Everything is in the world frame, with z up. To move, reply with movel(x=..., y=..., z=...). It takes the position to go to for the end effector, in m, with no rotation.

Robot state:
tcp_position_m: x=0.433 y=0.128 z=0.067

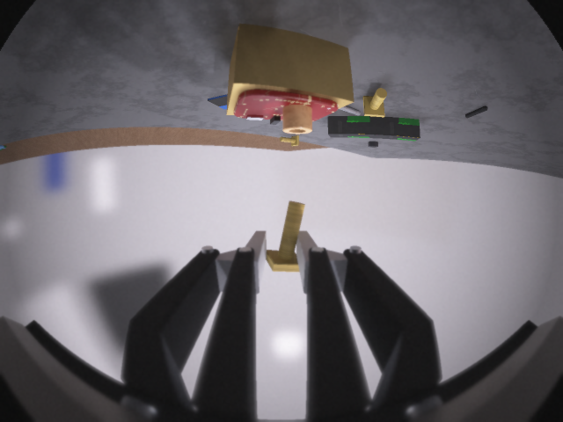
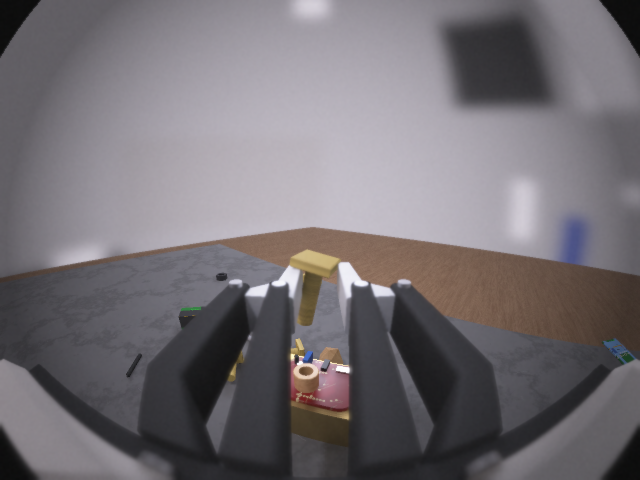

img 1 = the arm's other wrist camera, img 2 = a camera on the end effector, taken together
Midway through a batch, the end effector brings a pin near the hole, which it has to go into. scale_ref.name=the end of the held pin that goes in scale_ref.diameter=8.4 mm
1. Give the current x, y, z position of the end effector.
x=0.433 y=0.128 z=0.067
